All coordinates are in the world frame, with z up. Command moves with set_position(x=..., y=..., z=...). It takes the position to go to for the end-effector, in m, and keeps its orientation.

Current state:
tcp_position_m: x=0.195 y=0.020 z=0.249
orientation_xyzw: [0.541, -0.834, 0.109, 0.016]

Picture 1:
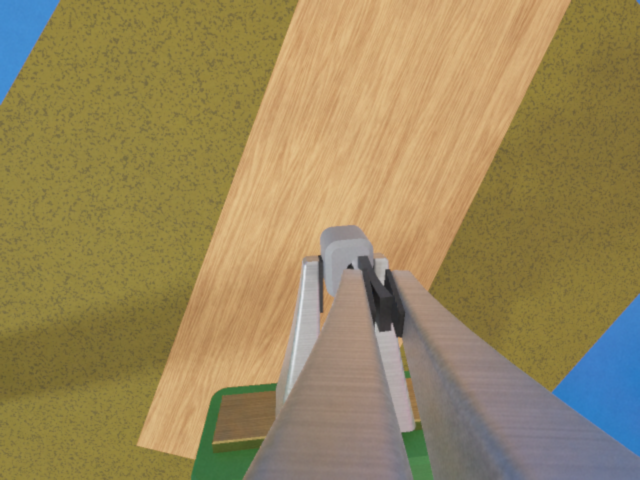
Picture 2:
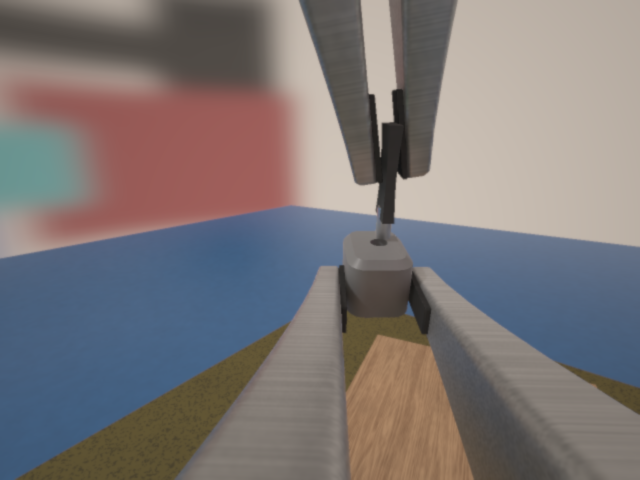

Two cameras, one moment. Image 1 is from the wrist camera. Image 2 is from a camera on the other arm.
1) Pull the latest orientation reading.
[0.541, -0.834, 0.109, 0.016]
